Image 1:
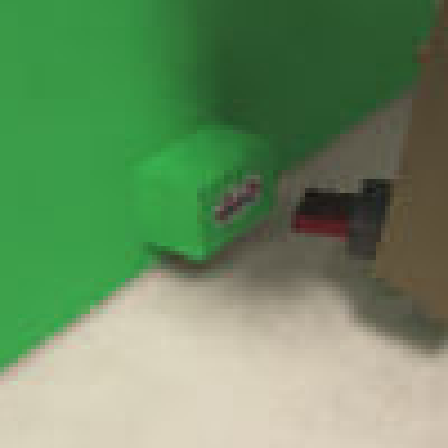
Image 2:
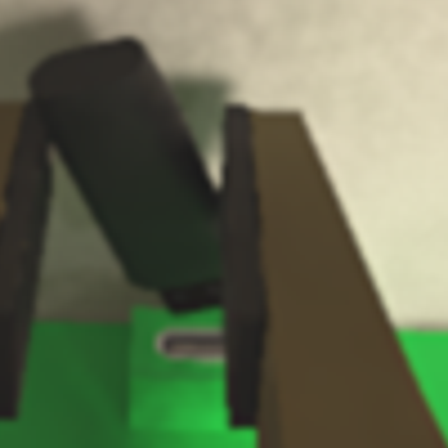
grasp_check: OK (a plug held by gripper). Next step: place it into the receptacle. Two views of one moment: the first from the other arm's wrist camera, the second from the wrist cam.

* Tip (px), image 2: [206, 303]
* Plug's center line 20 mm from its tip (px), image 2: [141, 175]

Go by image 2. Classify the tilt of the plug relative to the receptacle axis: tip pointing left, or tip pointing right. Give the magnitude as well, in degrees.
Right, 20.4 deg

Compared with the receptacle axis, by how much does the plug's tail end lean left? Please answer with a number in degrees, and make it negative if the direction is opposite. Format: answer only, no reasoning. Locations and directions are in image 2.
20.4
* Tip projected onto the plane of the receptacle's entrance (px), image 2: [202, 355]
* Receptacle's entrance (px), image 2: [202, 344]
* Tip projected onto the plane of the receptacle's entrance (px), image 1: [237, 189]
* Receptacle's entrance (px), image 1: [238, 199]
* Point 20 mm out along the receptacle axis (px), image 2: [210, 225]
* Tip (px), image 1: [300, 209]
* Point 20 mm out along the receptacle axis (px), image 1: [377, 244]

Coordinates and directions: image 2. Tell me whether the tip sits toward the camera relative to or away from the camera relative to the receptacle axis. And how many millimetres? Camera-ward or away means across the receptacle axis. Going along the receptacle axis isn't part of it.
Toward, 1 mm

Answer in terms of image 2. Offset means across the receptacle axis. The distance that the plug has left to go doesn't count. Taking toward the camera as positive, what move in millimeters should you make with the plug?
-1 mm
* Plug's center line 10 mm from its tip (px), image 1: [382, 220]
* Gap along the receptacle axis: 9 mm
